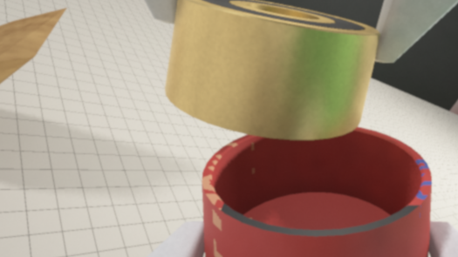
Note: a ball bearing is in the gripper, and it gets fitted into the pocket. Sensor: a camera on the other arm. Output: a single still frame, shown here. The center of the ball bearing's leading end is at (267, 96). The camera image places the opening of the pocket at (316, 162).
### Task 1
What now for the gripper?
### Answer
Tilt the ball bearing's back end 11° to the left, pivoting on its leading end. Shift the ball bearing 11.0 mm to the right and 6.3 mm toward the viewer. Then guide it straight in.
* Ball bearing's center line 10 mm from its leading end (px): (274, 54)
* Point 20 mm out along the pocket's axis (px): (317, 73)
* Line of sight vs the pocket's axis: 64°
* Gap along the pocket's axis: 13.2 mm
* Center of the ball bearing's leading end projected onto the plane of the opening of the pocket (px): (268, 151)
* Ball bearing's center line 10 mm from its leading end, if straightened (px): (266, 53)
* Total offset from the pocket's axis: 12.7 mm
